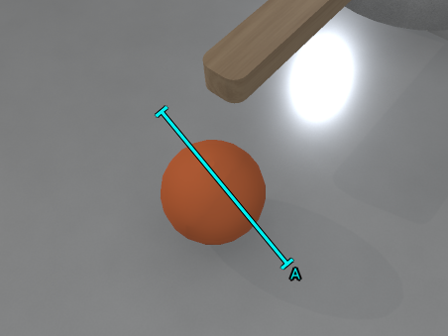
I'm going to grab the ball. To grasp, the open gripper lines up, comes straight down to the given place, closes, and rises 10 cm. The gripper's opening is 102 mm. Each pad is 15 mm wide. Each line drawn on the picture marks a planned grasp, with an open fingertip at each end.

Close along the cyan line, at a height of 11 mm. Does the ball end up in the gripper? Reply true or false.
true
